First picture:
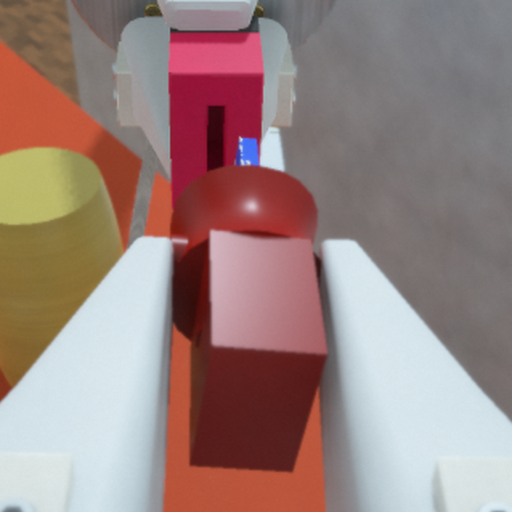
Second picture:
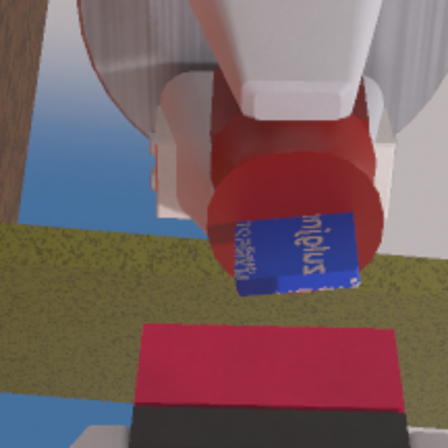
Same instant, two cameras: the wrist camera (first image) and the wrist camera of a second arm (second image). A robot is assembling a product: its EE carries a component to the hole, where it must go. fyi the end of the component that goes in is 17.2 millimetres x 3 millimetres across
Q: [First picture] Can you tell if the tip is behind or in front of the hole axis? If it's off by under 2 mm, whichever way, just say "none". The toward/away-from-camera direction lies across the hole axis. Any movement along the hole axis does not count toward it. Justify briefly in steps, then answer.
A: The first picture: tip at (240, 176), hole at (215, 145)
The second picture: tip at (297, 283), hole at (266, 377)
Let g be the gap along the axis, d the offset away from the first picture's camera, and s the offset to the right in the first picture
s ≈ 4.3 mm
In the first picture it looks 5.5 mm out along the axis: 0.56 g + 0.83 d - 0.02 s = 5.5
In the second picture it looks 4.4 mm across the axis (right is positive): -1.0 d + 0.09 s = 4.4
Solving: g = 15.9 mm, d = -4.0 mm
Answer: in front
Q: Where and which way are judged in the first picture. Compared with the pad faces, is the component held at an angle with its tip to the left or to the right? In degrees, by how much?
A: left, 2°
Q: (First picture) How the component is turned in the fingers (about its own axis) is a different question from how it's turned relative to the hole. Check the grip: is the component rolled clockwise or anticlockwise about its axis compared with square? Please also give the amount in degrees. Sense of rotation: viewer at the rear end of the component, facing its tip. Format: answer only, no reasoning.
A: clockwise, 7°
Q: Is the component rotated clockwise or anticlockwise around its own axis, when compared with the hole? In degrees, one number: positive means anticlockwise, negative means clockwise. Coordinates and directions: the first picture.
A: -7
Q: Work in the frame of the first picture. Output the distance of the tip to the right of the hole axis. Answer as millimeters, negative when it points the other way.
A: 4.3
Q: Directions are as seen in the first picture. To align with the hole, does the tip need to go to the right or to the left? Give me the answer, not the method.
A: left
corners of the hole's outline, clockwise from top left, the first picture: (207, 107), (224, 107), (223, 182), (207, 182)
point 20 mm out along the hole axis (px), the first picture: (217, 209)
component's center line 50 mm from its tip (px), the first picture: (253, 389)
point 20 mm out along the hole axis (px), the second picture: (265, 289)
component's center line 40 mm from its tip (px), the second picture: (291, 142)
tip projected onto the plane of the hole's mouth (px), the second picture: (300, 353)
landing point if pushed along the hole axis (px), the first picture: (237, 127)
